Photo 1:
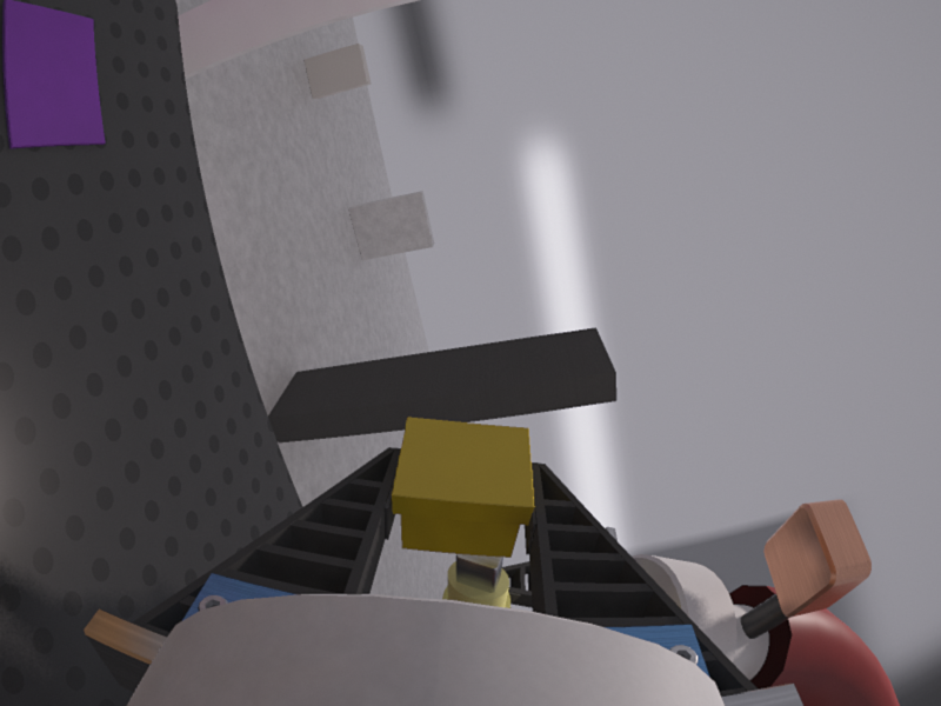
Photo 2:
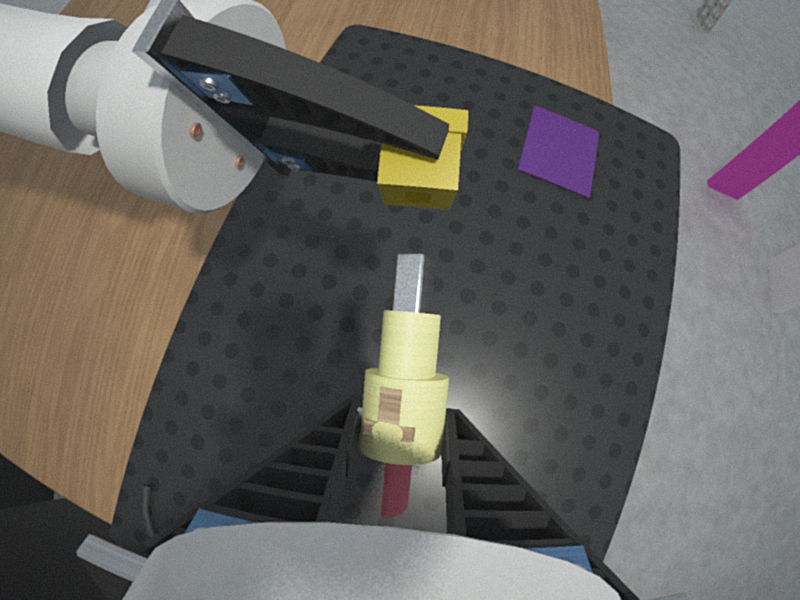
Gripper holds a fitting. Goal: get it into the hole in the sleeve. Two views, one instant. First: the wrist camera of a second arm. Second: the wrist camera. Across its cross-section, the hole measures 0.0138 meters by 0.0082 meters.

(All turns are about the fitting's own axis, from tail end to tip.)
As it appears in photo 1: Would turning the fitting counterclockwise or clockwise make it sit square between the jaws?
counterclockwise
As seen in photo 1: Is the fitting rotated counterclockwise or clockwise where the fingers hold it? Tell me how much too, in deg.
clockwise, 18 deg
